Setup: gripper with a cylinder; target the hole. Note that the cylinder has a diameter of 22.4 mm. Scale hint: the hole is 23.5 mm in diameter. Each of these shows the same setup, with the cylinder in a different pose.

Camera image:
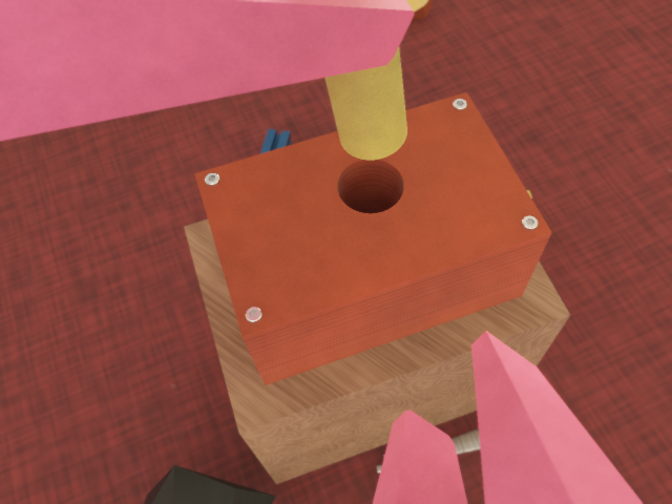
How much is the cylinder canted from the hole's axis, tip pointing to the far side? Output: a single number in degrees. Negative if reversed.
0
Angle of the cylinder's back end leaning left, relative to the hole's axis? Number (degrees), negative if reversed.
6
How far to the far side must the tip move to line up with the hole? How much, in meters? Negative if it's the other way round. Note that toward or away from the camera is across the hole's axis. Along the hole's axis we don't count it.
-0.0059

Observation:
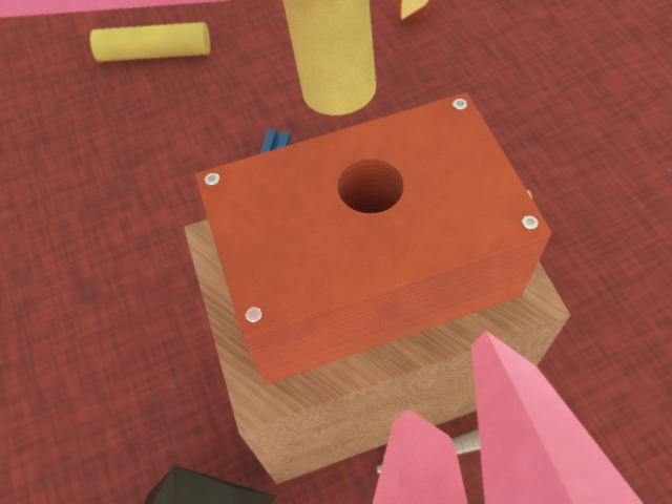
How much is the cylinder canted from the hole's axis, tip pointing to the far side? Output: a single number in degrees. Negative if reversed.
-4
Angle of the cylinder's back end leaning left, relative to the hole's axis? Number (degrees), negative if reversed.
4
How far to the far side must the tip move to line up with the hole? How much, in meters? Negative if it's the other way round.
-0.0074

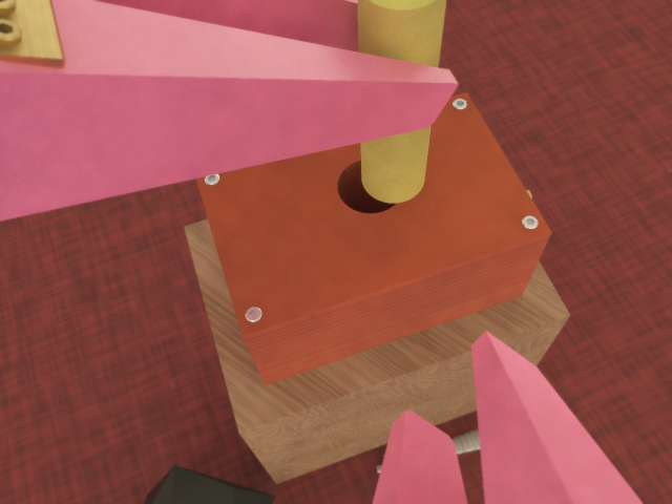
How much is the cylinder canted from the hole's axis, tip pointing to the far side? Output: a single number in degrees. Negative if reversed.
0
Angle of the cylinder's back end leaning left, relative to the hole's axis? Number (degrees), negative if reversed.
0
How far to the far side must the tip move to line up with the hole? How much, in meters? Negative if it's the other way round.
-0.0037
